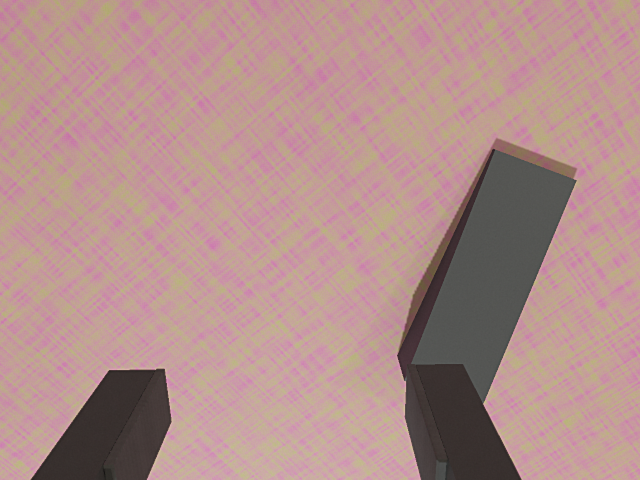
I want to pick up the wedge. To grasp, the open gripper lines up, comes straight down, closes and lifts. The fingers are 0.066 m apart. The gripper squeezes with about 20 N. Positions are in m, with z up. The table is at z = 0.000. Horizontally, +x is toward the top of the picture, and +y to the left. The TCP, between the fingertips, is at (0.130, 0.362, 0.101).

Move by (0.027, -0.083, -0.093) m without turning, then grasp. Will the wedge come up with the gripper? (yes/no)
no

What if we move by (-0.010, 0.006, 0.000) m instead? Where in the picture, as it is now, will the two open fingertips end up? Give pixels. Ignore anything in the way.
(151, 425) and (382, 421)
